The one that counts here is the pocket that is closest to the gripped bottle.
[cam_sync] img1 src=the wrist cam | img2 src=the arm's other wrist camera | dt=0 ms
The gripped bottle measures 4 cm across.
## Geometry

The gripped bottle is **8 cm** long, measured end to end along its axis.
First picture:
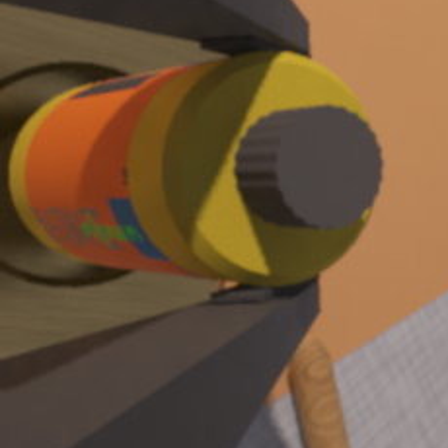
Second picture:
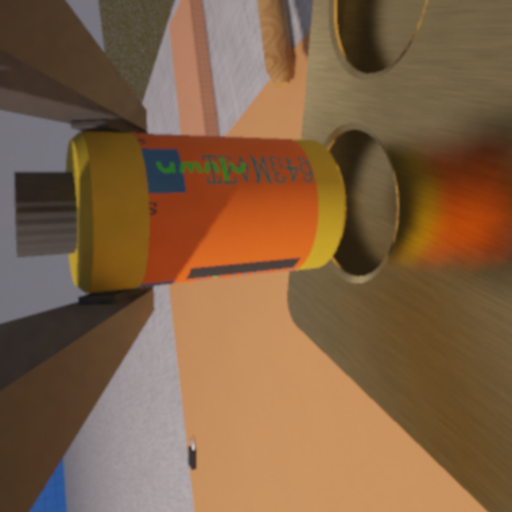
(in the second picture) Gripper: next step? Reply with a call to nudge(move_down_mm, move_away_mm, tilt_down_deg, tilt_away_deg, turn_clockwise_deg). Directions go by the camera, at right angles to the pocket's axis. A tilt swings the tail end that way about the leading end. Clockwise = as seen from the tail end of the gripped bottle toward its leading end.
nudge(0.3, -1.5, 0, 0, 0)
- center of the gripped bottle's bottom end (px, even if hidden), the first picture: (114, 173)
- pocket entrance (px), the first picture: (84, 173)
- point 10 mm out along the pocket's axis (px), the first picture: (103, 173)
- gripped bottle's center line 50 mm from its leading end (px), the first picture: (233, 169)
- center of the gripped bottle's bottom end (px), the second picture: (314, 203)
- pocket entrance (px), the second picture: (349, 203)
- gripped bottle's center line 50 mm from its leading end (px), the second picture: (150, 209)
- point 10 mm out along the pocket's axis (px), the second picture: (322, 204)
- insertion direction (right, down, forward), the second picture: [0.84, -0.03, 0.54]
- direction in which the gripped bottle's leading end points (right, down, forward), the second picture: [0.84, -0.03, 0.54]
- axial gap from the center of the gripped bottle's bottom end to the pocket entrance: 11.8 mm
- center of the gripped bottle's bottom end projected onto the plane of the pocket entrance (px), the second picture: (346, 202)
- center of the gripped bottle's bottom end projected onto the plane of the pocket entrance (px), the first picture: (92, 174)
